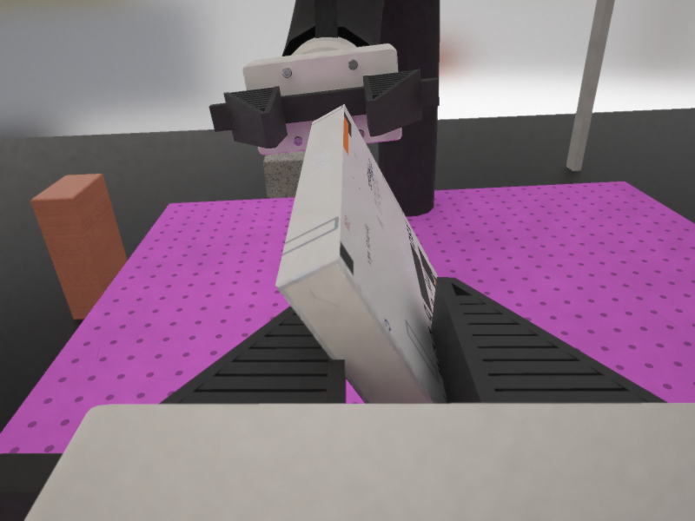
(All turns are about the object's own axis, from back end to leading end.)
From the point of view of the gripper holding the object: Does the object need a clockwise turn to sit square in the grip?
yes
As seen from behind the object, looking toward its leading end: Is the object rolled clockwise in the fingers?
no
